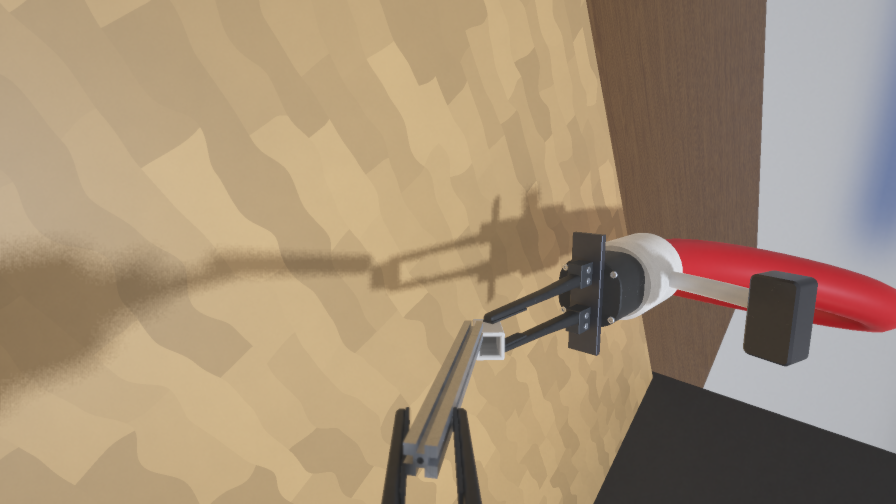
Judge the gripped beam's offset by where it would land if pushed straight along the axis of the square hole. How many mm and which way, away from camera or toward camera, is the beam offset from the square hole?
12 mm toward the camera.
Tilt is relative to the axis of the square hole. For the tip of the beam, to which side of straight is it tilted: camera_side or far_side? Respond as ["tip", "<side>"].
["tip", "far_side"]
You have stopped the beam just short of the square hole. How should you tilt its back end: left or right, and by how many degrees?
Right, 10°
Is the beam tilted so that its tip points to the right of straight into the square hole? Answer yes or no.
yes
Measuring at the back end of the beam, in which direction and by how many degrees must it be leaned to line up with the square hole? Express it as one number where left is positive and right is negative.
-10°
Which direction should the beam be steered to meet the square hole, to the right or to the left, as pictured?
It should be steered to the right.
